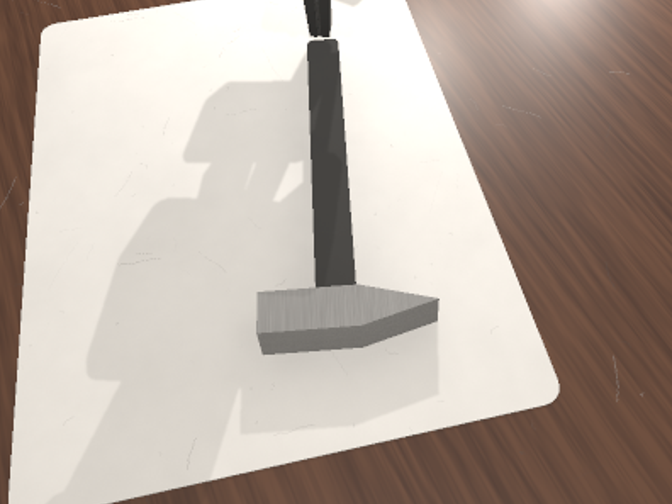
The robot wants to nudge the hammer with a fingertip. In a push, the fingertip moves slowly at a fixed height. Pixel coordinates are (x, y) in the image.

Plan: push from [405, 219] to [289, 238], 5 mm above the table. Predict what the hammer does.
It slides, and turns counterclockwise by about 40° (seen from above).
